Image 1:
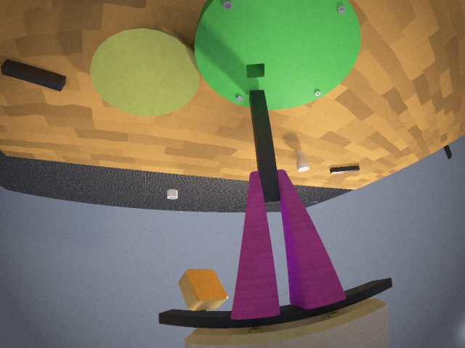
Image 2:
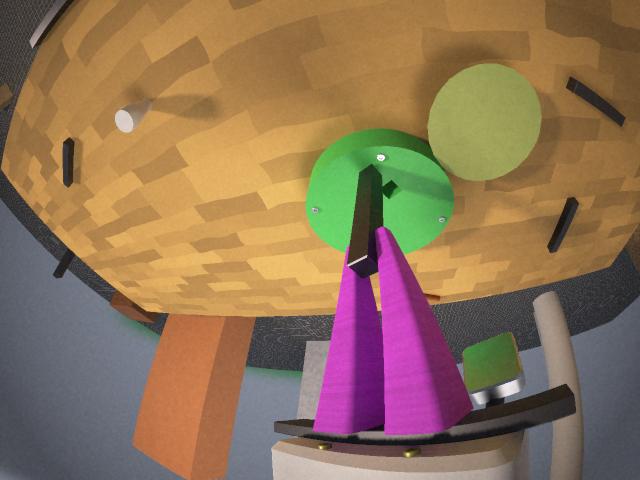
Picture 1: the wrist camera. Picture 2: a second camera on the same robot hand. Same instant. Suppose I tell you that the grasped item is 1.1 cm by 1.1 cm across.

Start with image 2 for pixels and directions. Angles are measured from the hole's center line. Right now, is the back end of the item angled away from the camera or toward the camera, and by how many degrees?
Toward the camera, 7 degrees
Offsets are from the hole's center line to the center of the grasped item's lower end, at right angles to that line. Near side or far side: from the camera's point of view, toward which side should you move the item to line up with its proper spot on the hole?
Far side
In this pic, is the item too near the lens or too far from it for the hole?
Too near
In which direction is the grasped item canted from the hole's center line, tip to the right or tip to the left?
Right
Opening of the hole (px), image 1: (255, 70)
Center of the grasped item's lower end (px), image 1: (256, 93)
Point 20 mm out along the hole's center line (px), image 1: (260, 89)
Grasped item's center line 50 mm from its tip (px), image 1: (264, 152)
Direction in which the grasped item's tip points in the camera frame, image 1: [-0.06, -0.97, 0.24]
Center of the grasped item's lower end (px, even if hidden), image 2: (370, 173)
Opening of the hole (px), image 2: (390, 189)
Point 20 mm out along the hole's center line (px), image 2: (393, 208)
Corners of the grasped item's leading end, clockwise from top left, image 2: (360, 172), (371, 164), (380, 174), (369, 182)
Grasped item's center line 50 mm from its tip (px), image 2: (368, 219)
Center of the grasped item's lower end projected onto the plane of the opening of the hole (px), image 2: (370, 171)
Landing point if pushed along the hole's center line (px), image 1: (255, 92)
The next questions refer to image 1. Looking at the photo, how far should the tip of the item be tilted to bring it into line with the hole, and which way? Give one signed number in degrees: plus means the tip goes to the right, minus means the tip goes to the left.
-3°
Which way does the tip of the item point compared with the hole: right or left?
Right
